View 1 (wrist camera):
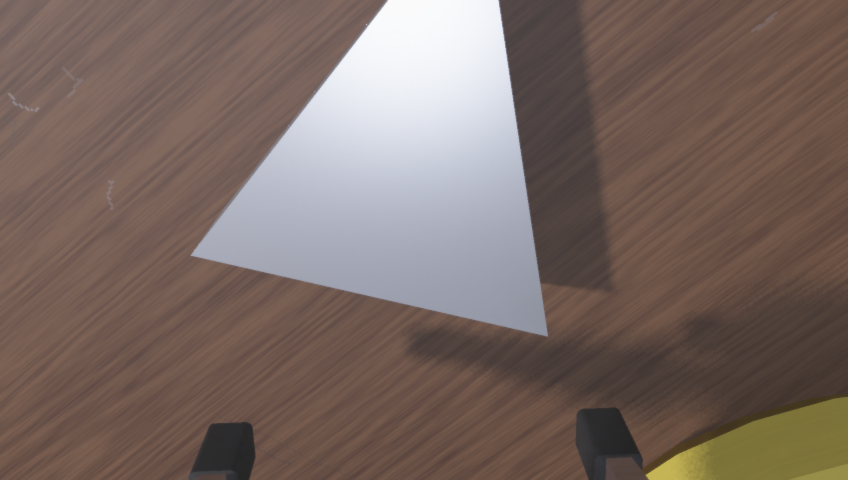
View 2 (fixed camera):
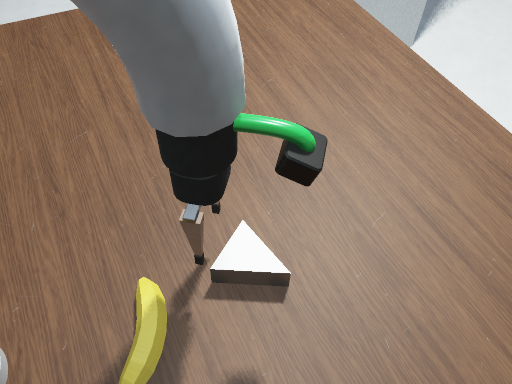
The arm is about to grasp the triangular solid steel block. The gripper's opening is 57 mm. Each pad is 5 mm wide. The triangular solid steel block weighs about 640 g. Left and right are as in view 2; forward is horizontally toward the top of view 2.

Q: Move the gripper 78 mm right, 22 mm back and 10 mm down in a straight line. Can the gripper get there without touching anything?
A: Yes
